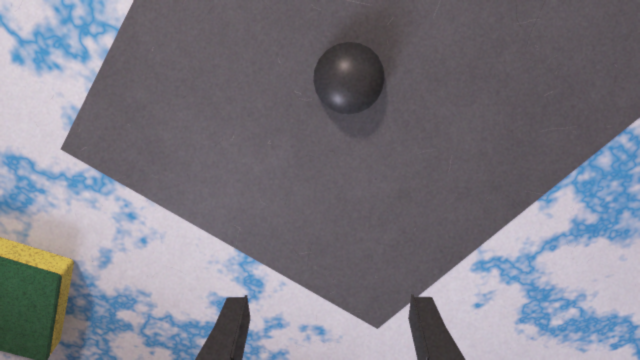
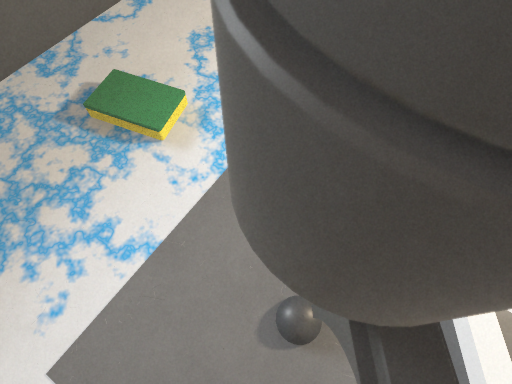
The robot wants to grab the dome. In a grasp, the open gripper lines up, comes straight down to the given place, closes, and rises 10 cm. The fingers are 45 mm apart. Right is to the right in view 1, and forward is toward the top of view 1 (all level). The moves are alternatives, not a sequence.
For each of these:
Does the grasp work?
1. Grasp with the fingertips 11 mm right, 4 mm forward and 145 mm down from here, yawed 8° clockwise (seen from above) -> No
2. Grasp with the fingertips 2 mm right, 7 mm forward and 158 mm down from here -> No
